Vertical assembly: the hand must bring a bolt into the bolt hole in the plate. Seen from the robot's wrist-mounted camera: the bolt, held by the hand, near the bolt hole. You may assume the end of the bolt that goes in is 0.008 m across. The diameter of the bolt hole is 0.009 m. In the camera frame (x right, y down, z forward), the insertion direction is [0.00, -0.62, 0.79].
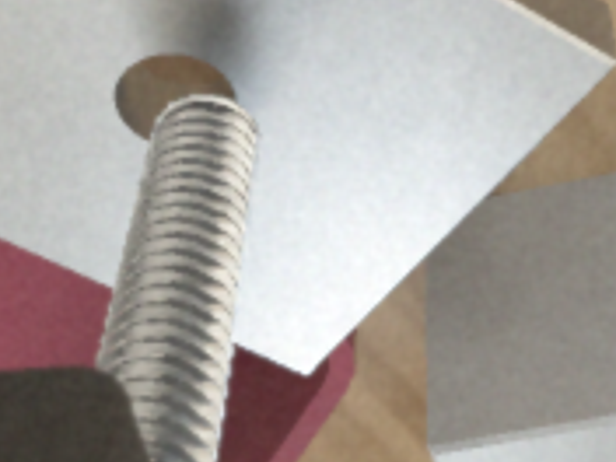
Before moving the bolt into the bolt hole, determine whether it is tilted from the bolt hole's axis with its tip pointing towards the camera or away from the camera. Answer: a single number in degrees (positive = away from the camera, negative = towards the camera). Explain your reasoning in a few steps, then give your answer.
Tip at (207, 135)
20 mm back along its center line: (170, 331)
If it were straight, that would be at (174, 347)
The difference has a component of 13.8 px towards the camera
At about 10.88 px/mm, that's 13.8 / 10.88 = 1.3 mm
Its tail end leans asin(1.3 / 20) = 4° that way, so its tip points away from the camera
Final answer: 4
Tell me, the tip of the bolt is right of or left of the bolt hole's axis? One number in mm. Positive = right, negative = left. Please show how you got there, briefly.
Tip at (207, 135), bolt hole at (175, 102)
Gap along the axis ≈ 2.8 mm
Pushed straight in, it lands at (211, 110)
Its miss has a component of 36.5 px right
Scale that way ≈ 13.73 px/mm
Offset = 36.5 / 13.73 = 2.7 mm
Final answer: 2.7
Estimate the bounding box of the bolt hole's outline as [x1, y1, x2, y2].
[114, 53, 237, 148]
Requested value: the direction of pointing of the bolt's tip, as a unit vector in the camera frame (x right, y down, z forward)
[0.01, -0.57, 0.82]
